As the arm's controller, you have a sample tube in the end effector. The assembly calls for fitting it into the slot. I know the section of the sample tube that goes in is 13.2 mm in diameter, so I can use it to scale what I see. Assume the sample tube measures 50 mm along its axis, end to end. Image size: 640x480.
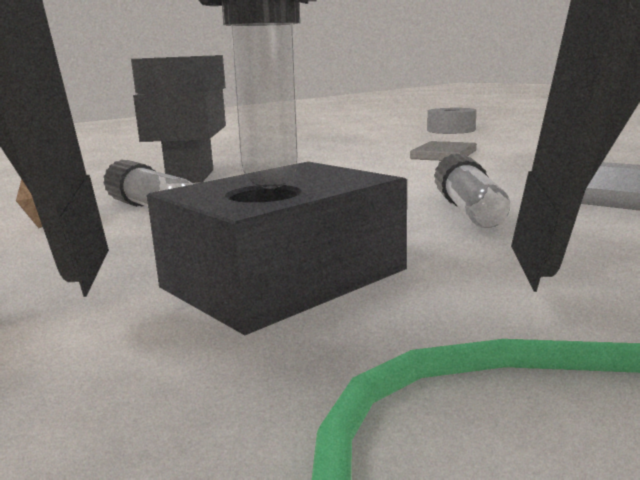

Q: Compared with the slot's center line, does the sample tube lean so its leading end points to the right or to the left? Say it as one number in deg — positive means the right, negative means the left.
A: -1
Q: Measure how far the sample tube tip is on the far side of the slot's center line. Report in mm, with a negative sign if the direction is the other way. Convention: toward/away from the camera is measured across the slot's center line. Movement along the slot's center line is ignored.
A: 4.7
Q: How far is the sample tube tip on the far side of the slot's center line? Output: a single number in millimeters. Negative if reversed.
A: 4.7
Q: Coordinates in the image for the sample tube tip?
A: (270, 187)
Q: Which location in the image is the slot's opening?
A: (263, 193)
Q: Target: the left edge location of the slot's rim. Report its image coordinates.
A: (228, 195)
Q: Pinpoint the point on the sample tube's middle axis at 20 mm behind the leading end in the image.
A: (266, 99)
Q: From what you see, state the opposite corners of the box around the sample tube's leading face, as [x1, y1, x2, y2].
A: [265, 186, 276, 188]
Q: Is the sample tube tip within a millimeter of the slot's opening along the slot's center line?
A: Yes
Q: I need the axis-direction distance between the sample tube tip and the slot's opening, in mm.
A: 0.1 mm
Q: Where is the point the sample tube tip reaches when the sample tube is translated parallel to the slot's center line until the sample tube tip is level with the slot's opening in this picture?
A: (270, 188)
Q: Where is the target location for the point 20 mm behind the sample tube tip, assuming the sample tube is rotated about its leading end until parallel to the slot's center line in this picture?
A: (265, 99)
